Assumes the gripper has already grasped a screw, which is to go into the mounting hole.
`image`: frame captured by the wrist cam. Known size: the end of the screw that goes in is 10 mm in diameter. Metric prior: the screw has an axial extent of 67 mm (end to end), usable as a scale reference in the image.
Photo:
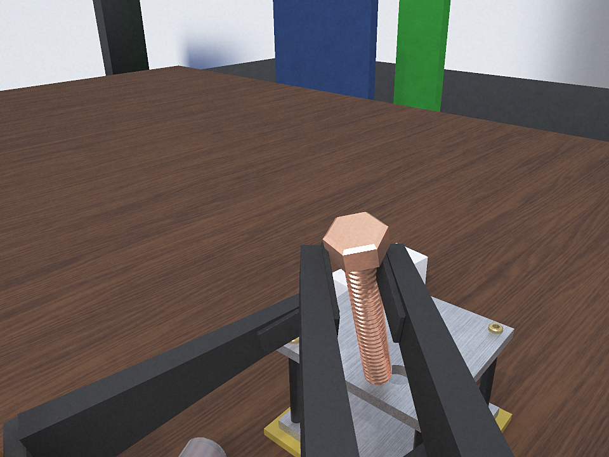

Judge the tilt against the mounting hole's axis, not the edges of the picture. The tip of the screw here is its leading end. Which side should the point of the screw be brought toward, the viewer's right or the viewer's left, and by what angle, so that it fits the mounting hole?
The viewer's left, 7°
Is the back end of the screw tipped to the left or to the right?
left
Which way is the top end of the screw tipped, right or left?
It's tipped left.
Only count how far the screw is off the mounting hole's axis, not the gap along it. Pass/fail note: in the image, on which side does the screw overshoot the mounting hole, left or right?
Left
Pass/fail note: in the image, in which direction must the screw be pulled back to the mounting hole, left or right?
Right
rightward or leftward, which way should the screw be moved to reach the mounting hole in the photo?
rightward
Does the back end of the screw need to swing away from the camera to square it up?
Yes
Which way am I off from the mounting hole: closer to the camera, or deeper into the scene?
Closer to the camera.
